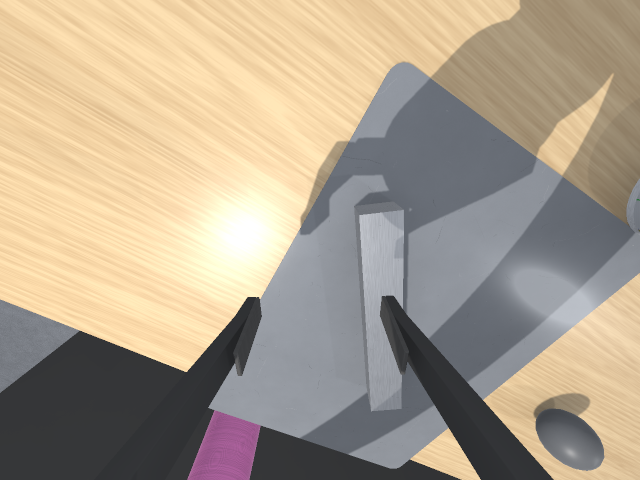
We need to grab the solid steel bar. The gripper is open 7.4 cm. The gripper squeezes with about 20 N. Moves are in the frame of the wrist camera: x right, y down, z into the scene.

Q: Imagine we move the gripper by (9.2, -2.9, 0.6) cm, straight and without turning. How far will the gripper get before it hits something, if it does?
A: All the way

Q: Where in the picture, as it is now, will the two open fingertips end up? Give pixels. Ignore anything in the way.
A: (405, 258) and (520, 257)

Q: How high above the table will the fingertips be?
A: 5.6 cm
